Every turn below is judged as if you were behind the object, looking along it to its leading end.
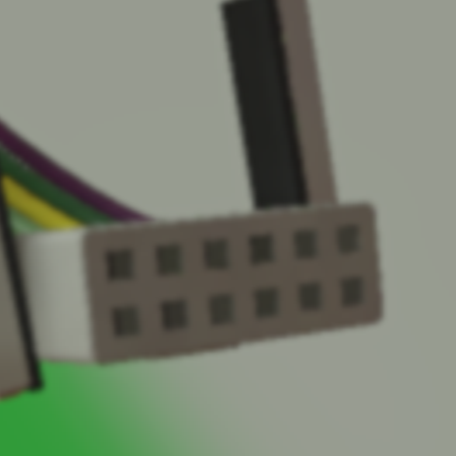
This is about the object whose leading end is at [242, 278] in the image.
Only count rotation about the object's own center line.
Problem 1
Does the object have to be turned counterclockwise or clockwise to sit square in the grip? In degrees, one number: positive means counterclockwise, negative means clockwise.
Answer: -6
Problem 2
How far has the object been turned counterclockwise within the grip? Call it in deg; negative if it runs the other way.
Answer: 6
